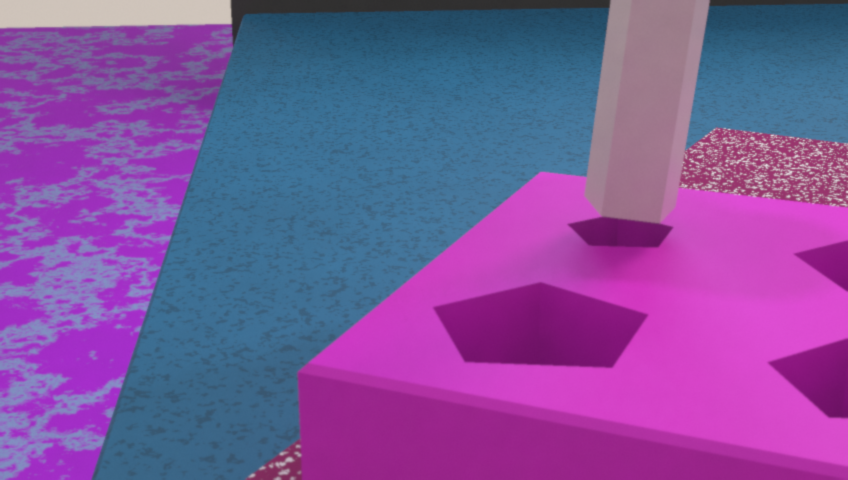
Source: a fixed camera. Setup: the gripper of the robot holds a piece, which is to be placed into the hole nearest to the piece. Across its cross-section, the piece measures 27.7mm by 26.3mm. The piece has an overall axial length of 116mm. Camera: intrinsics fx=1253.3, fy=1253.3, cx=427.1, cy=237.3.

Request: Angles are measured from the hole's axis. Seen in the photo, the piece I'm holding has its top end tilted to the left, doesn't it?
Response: No

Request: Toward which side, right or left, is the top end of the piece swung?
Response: right

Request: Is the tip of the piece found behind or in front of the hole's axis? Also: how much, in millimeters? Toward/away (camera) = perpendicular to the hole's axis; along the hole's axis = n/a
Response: Behind, 0.9 mm

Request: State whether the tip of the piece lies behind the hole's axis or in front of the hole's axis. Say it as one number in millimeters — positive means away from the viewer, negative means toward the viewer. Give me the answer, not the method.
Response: 0.9

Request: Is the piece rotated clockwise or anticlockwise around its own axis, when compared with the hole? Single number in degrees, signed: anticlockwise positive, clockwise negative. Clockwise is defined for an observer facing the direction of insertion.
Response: -2

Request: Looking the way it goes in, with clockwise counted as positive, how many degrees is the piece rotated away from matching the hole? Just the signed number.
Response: +2

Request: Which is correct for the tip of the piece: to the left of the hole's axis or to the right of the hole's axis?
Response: Right

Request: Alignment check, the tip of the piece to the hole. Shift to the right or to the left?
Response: Left
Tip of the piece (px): (629, 206)
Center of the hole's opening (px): (621, 231)
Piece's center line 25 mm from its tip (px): (641, 126)
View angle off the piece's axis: 71 degrees
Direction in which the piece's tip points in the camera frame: [-0.08, 0.93, 0.37]
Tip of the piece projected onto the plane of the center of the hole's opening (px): (628, 230)
